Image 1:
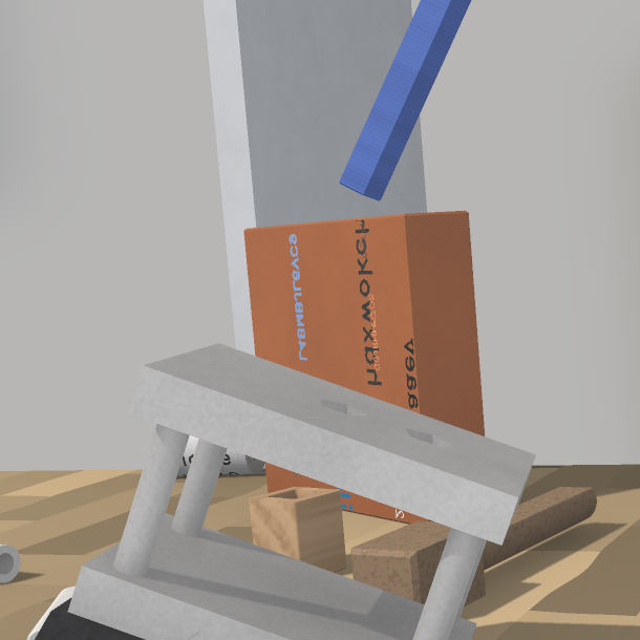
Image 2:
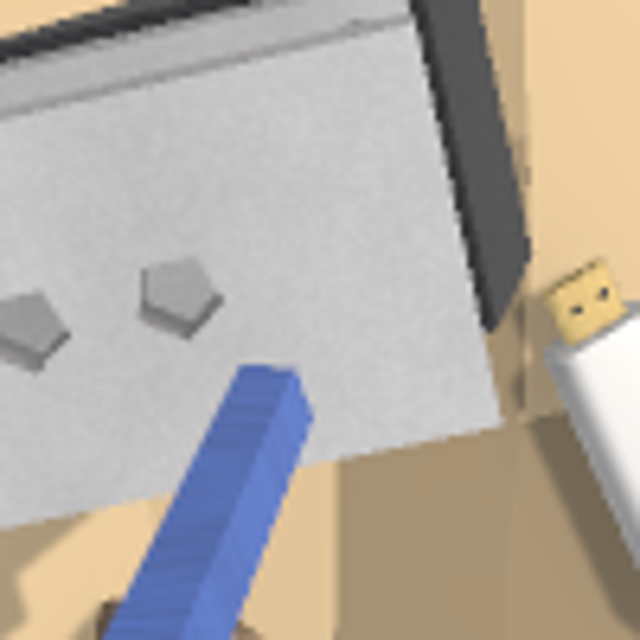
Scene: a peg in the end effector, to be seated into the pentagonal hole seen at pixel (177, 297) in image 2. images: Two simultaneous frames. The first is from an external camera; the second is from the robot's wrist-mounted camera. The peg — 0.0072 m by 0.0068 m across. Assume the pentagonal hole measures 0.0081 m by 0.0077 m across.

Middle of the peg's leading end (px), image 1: (357, 191)
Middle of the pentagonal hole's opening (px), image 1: (341, 407)
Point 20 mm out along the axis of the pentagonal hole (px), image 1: (381, 287)
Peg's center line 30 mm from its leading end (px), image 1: (438, 11)
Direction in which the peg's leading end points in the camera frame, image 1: [-0.43, 0.89, 0.15]
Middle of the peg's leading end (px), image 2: (268, 402)
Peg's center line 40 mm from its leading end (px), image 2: (187, 586)
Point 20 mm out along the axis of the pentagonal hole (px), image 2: (166, 356)
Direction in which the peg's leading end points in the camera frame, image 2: [0.23, -0.27, 0.94]
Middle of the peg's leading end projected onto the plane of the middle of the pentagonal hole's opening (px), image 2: (273, 299)
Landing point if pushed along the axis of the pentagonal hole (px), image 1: (294, 388)
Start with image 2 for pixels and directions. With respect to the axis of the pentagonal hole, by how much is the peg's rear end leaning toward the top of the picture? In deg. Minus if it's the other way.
-1
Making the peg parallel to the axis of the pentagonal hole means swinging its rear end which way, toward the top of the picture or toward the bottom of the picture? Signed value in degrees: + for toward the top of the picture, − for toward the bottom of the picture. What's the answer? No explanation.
1
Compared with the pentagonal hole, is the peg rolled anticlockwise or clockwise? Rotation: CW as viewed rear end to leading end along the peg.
Clockwise
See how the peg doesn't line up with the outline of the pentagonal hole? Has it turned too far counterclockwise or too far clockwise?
clockwise
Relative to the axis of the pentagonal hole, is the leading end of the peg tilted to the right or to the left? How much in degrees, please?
Right, 7°
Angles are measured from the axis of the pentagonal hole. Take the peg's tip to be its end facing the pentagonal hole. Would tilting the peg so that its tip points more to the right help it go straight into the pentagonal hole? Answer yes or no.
no
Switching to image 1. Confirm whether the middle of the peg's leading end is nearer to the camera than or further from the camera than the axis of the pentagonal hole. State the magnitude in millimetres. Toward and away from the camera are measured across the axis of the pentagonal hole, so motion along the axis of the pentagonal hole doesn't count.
Further, 3 mm
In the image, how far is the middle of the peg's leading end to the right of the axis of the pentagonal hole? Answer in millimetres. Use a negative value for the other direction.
-8
